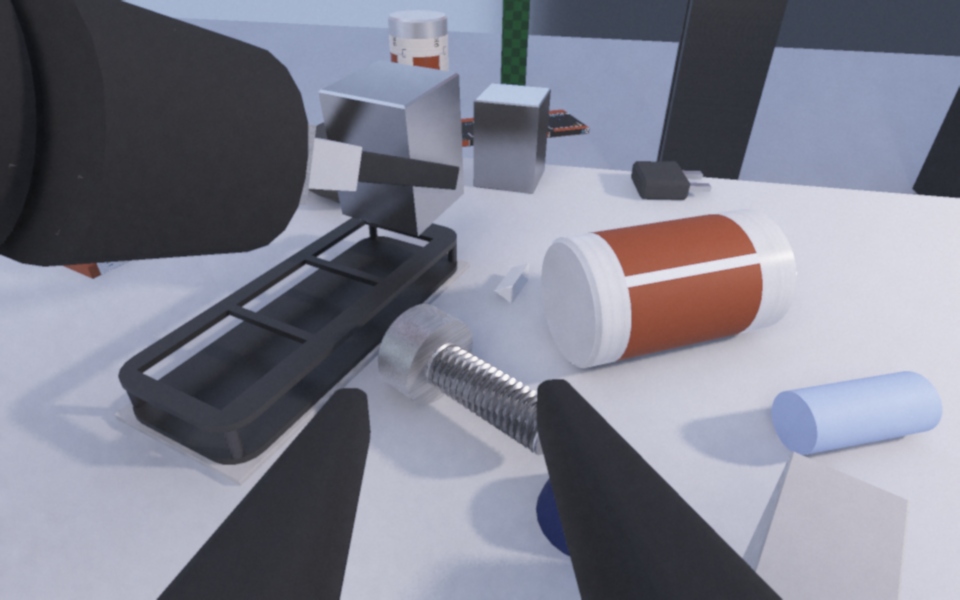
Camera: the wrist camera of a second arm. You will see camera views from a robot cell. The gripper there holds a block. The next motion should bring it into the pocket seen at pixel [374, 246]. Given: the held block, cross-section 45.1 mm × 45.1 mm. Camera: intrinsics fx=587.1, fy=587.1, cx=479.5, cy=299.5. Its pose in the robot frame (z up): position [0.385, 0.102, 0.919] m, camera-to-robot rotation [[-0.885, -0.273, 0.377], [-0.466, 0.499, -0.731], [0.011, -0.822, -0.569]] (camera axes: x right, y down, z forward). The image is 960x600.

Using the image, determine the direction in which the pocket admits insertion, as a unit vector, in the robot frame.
[0.00, 0.00, -1.00]
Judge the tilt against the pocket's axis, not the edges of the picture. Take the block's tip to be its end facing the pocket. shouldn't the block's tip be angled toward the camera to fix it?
yes
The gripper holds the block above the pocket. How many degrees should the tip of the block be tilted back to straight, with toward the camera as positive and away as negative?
+5°
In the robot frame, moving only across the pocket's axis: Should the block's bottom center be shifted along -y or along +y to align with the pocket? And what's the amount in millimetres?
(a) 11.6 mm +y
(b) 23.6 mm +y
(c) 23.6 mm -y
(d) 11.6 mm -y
a
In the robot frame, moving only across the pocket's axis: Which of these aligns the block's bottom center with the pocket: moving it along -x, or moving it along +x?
+x
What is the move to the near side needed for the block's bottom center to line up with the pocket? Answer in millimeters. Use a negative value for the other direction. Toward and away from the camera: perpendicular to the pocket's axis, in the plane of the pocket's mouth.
1.1
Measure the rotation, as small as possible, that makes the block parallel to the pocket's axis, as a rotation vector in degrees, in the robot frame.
[5, 1, 0]
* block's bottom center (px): (404, 205)
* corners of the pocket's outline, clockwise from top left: (311, 255), (365, 219), (433, 238), (384, 278)
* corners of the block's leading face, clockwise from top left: (345, 215), (393, 178), (461, 195), (417, 236)
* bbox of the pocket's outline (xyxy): [311, 219, 433, 278]
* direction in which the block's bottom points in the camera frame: [0.02, 0.77, 0.64]
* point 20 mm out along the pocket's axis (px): (370, 212)
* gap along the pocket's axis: 22.3 mm
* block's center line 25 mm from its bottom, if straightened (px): (401, 158)
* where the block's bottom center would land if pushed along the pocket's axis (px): (407, 243)
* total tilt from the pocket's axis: 5 degrees
